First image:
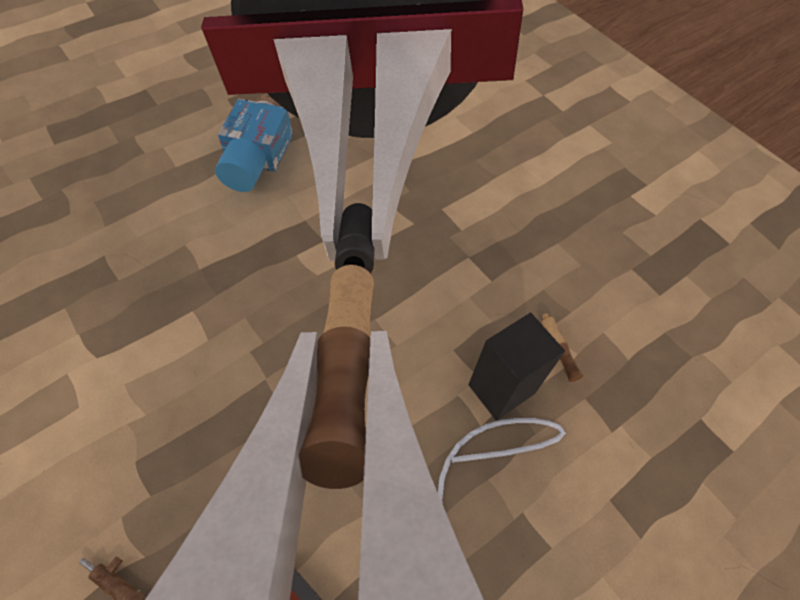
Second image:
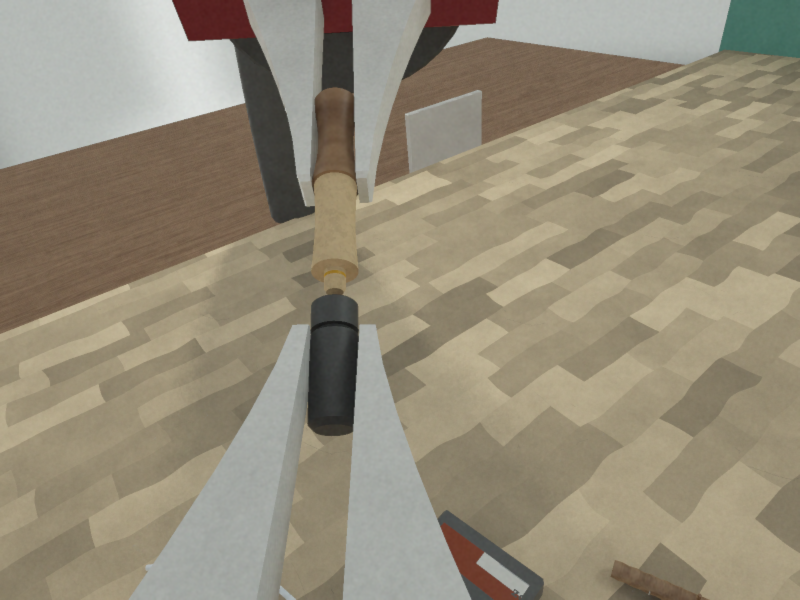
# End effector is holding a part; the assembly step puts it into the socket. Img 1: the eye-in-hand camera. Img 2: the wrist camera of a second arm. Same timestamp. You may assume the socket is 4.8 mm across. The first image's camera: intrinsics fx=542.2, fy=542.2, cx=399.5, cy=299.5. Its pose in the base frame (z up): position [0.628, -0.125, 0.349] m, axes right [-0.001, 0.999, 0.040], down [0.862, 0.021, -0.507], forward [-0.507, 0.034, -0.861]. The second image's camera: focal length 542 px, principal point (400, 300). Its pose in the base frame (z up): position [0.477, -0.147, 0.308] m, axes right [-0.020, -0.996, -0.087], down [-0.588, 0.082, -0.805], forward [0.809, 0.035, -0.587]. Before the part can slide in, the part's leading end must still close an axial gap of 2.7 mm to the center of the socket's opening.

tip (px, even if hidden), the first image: (353, 271)
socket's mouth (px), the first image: (354, 265)
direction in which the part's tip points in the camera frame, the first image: [-0.02, -0.58, 0.82]
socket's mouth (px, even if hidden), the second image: (334, 305)
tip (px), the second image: (334, 292)
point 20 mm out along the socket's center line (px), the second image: (335, 220)
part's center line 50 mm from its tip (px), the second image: (336, 111)
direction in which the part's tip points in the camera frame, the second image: [0.05, 0.87, -0.50]
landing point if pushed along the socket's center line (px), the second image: (334, 305)
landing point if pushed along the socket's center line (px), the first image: (354, 265)
